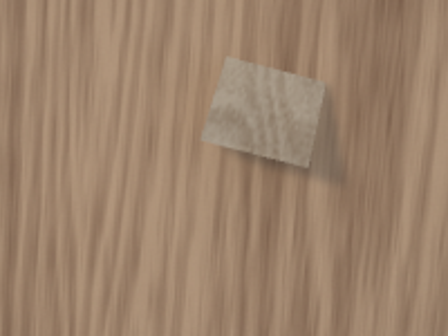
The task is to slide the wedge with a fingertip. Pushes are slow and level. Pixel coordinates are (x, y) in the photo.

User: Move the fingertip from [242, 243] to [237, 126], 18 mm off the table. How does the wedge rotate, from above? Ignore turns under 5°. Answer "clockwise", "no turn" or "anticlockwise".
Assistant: clockwise
